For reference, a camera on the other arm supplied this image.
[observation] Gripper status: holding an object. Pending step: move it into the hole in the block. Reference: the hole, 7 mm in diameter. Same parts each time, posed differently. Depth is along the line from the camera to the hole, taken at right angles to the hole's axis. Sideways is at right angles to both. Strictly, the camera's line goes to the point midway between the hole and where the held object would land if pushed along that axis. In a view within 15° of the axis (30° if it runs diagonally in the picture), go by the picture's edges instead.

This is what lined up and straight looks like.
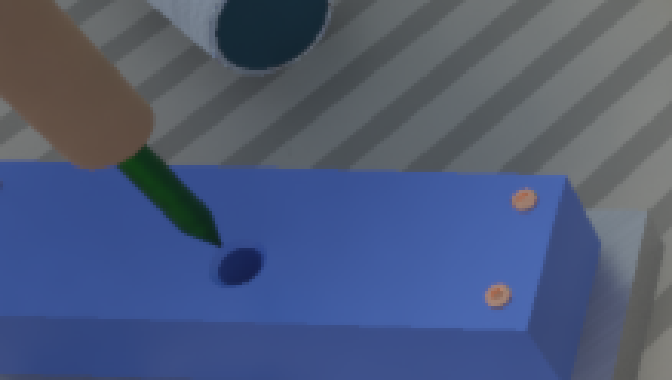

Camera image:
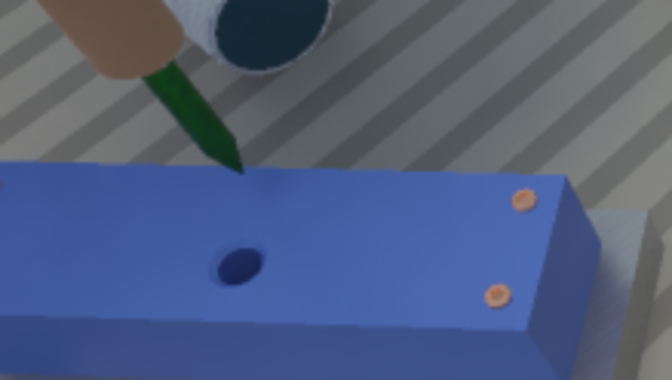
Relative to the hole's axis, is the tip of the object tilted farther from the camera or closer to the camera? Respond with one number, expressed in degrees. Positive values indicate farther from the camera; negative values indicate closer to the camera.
-1

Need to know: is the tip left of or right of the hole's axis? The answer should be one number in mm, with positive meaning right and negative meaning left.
9.5

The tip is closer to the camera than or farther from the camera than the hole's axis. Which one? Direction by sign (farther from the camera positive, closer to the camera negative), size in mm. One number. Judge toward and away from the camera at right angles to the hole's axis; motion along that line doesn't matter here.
6.7
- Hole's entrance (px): (237, 263)
